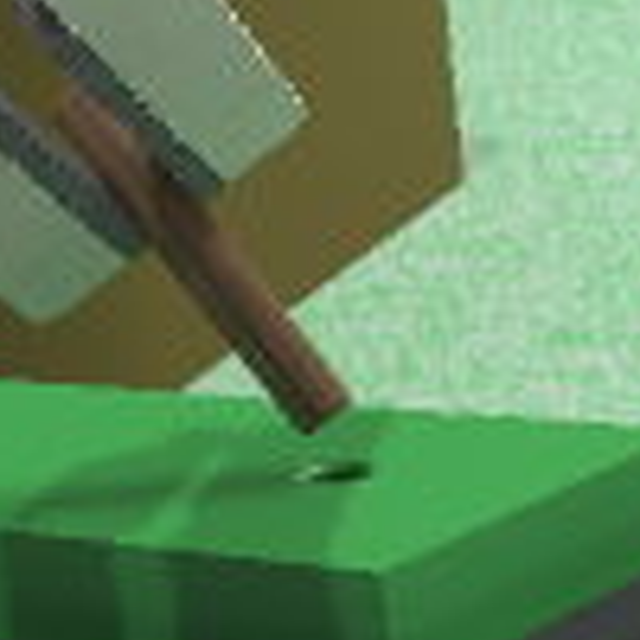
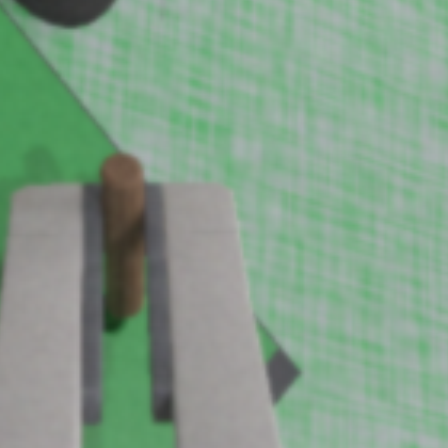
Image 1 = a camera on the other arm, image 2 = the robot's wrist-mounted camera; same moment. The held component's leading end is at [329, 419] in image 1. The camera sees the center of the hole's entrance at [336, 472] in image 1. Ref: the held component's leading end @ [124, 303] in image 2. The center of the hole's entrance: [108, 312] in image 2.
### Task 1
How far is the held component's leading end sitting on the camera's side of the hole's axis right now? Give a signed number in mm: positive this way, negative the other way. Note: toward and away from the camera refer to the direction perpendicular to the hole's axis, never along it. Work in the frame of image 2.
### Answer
0.0
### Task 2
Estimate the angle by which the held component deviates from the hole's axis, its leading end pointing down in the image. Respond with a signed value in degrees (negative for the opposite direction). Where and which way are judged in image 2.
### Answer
25
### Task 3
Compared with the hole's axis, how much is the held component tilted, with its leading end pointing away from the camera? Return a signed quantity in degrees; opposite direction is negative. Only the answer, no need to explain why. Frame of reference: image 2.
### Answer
22
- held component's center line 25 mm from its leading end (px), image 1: [85, 107]
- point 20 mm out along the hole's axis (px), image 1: [299, 161]
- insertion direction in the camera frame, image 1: [0.10, 0.96, 0.27]
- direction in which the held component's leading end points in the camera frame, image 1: [0.61, 0.78, 0.10]
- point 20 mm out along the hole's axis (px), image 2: [210, 258]
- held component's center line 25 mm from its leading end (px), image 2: [121, 176]
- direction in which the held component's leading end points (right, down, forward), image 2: [0.04, 0.62, 0.79]
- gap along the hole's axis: 3.5 mm
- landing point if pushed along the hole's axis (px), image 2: [108, 312]
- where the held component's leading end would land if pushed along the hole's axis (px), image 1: [336, 472]
